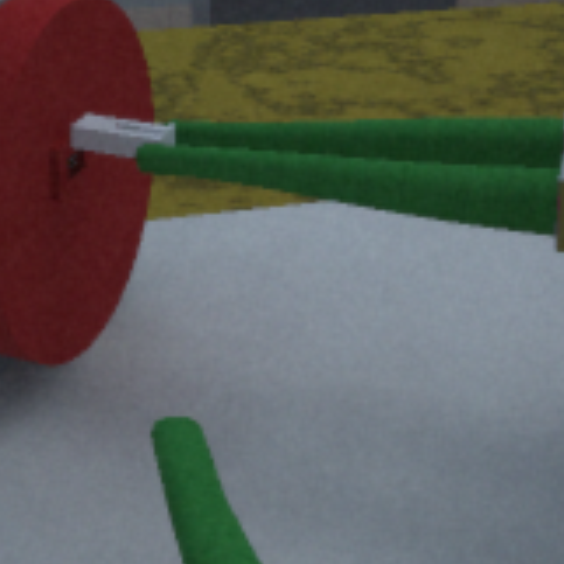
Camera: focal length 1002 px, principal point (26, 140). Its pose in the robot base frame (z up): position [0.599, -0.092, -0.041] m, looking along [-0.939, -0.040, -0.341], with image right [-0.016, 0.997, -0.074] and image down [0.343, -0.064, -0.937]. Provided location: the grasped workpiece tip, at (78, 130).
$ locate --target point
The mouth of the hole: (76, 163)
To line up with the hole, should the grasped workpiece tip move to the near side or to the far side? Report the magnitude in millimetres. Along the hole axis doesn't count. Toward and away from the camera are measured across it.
Can't tell exactly from this view: probably between 6.0 mm to the near side and 5.0 mm to the far side. I'd look again from closer, or from another side.

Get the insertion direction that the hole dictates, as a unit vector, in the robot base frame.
[-0.46, -0.89, 0.00]

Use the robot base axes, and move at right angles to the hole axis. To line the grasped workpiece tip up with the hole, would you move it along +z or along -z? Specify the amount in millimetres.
-z, 9.4 mm

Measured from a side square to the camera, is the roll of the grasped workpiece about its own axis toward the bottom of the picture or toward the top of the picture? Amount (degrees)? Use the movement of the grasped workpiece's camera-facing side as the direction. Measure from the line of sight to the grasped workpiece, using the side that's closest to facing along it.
Can't tell exactly from this view: somewhere between 13 degrees down and 57 degrees down. I'd look again from closer, or from another side.

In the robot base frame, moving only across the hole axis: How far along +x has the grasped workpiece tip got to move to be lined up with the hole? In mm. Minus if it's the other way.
1.8

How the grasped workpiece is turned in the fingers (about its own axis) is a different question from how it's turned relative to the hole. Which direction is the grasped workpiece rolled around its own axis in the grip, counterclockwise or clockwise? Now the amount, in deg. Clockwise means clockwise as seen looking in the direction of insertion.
Hard to tell from this view: somewhere between 34 degrees clockwise and 9 degrees counterclockwise. I'd look again from closer, or from another side.

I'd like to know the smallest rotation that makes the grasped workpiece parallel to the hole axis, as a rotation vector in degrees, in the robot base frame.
[2, -1, 0]

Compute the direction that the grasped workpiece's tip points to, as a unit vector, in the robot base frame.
[-0.46, -0.88, 0.05]

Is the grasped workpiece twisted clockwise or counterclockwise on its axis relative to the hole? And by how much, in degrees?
Unclear from this view: somewhere between 27 degrees clockwise and 16 degrees counterclockwise. I'd look again from closer, or from another side.
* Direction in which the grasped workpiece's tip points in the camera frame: [-0.88, -0.15, 0.46]
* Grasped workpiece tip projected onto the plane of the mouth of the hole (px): (77, 130)
